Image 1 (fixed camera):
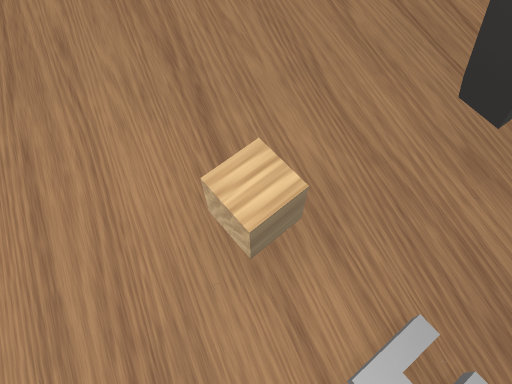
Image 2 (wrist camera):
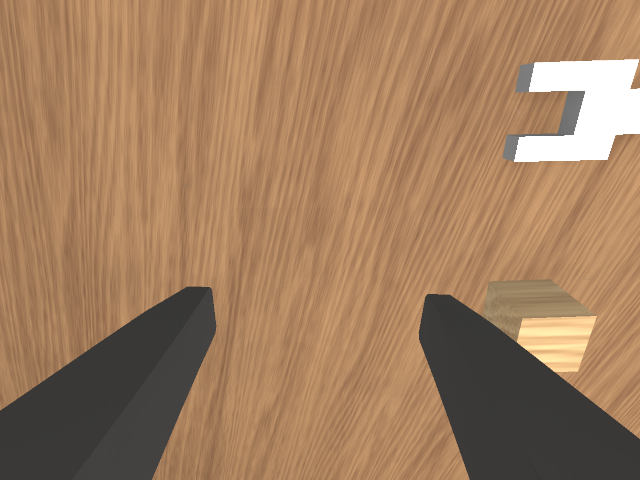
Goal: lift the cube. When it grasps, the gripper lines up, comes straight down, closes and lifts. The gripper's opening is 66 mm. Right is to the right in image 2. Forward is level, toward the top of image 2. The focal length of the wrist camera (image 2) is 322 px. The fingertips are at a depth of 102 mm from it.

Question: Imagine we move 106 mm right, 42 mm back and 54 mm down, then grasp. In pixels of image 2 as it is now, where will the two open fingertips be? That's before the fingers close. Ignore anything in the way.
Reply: (460, 316) and (588, 320)

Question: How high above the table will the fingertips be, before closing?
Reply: 11 mm

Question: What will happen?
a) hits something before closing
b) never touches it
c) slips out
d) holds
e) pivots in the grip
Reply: d
